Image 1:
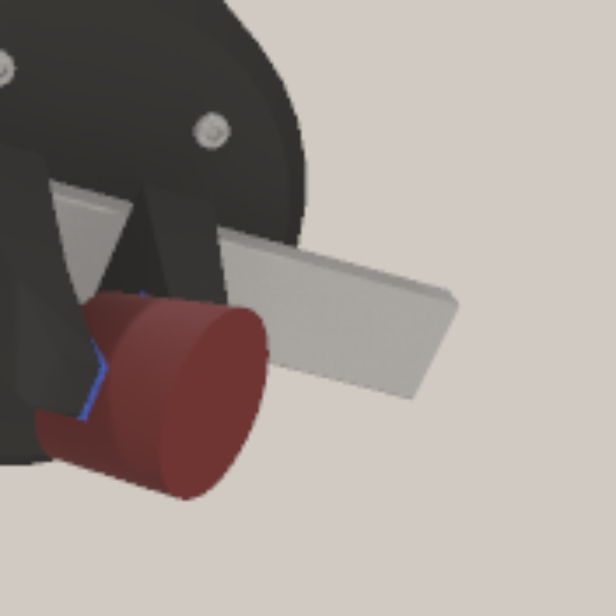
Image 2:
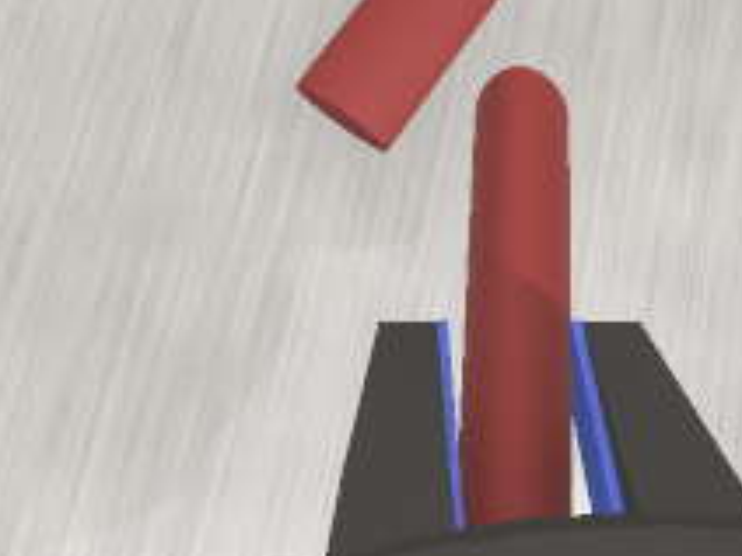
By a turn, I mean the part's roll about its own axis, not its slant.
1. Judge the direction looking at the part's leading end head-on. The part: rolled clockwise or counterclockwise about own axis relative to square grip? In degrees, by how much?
clockwise, 8 degrees
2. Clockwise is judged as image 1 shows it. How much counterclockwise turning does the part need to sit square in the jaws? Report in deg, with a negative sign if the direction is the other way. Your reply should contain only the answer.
8
